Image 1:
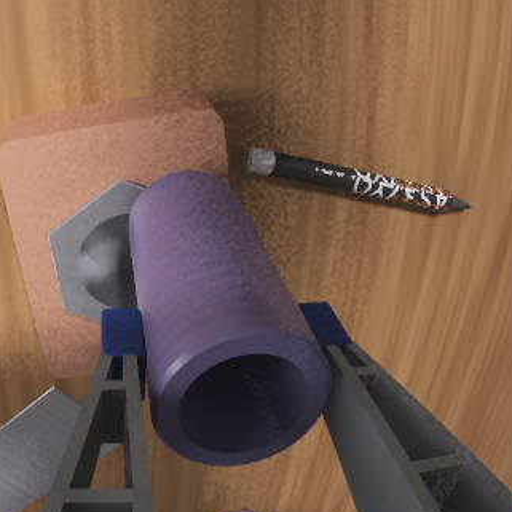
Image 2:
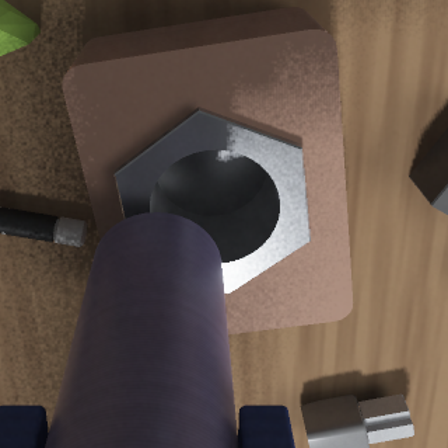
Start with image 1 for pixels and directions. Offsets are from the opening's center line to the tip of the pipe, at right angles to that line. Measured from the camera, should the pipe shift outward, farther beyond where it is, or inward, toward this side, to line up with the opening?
Outward

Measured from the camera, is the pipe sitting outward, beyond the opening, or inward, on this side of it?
Inward

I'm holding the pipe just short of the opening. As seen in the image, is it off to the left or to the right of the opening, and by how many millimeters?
To the right, 16 mm

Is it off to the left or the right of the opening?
right
